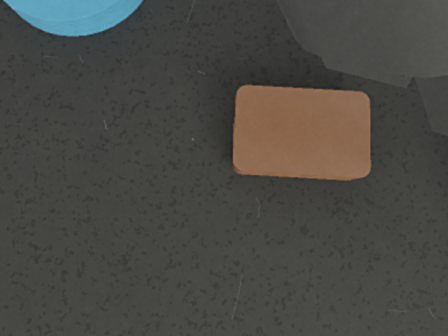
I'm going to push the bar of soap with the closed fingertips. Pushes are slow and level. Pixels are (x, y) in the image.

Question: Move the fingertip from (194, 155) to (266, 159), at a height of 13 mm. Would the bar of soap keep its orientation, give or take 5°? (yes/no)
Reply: no
